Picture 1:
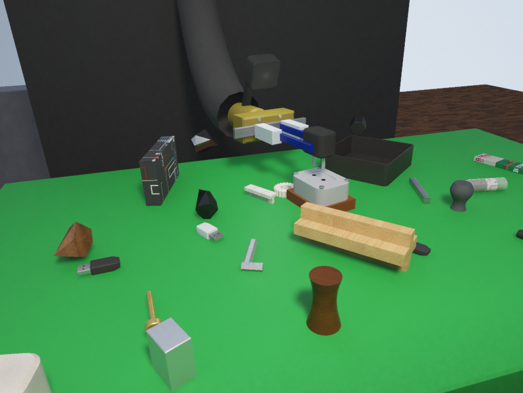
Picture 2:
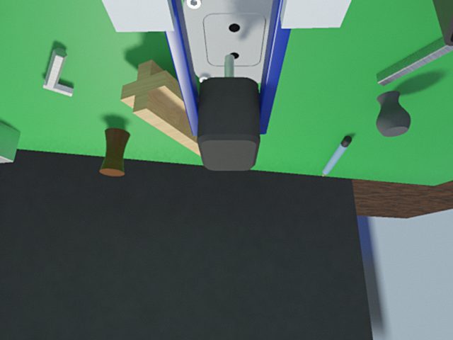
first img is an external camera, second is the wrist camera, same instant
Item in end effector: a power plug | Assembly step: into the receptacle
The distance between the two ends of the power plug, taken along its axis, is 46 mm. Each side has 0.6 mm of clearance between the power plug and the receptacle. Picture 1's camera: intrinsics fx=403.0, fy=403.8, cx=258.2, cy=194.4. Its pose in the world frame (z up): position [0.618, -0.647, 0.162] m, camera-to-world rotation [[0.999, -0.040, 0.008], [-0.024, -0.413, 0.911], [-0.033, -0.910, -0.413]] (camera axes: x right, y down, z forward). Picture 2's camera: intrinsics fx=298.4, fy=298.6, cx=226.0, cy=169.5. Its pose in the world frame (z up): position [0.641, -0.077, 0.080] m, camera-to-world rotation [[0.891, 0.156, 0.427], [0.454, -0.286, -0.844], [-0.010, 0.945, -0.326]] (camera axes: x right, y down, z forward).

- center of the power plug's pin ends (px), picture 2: (229, 70)
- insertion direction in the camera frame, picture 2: [0.01, -0.95, 0.33]
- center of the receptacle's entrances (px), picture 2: (234, 42)
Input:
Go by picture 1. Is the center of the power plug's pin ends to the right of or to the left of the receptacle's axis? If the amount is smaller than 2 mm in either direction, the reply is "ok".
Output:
ok
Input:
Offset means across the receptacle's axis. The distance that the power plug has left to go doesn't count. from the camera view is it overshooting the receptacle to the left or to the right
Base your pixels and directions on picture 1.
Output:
to the left
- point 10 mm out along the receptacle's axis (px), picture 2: (234, 59)
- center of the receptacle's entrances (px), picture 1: (318, 177)
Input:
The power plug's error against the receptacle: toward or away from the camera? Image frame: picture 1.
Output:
Toward
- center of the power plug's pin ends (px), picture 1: (318, 166)
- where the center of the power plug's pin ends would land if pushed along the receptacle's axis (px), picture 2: (229, 44)
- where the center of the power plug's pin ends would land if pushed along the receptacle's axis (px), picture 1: (318, 178)
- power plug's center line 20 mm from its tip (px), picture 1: (318, 151)
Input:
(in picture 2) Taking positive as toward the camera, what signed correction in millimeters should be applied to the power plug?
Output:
+1.5 mm
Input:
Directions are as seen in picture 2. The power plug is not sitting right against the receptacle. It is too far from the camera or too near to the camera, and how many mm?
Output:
Too far from the camera, by 1.5 mm.
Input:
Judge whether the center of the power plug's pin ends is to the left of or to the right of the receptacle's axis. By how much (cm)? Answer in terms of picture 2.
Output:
0.22 cm left
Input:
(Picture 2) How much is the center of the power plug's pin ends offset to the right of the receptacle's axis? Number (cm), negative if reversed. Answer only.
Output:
-0.22
